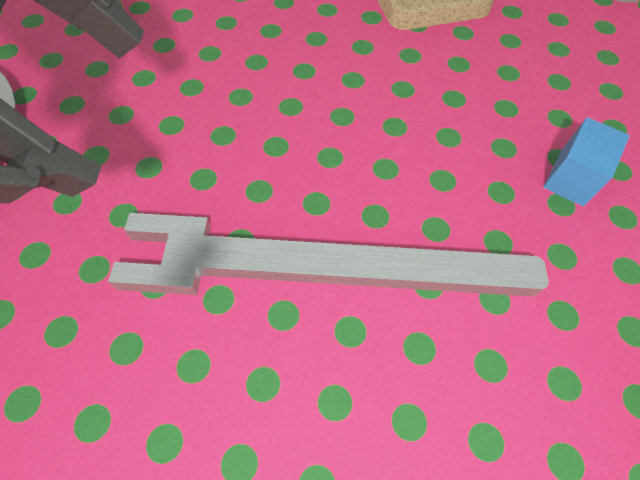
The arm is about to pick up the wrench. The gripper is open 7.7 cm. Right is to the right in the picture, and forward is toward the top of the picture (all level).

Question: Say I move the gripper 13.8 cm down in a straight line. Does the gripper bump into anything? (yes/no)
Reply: yes
